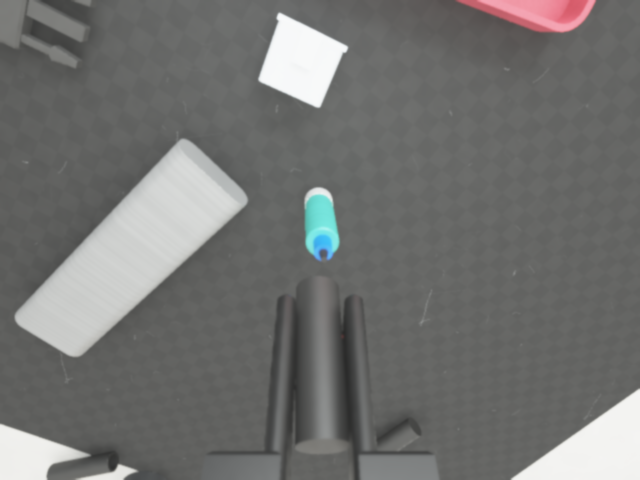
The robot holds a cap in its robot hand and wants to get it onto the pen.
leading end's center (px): (317, 288)
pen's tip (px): (324, 259)
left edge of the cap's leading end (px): (296, 289)
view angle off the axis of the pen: 30°
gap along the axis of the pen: 25 mm
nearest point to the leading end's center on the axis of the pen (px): (327, 299)
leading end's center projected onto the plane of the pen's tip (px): (315, 249)
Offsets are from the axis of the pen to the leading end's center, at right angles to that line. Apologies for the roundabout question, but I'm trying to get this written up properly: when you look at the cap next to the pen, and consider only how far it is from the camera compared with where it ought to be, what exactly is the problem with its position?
It's too close to the camera
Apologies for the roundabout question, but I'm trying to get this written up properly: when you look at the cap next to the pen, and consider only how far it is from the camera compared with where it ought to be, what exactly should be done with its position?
Move it farther from the camera
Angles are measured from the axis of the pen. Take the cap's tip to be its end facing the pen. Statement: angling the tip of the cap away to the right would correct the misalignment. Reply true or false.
false
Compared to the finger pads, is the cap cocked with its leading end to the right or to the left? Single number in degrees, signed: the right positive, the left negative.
-2
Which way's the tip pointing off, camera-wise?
Toward the camera.
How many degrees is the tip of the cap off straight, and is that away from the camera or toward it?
21°, toward the camera
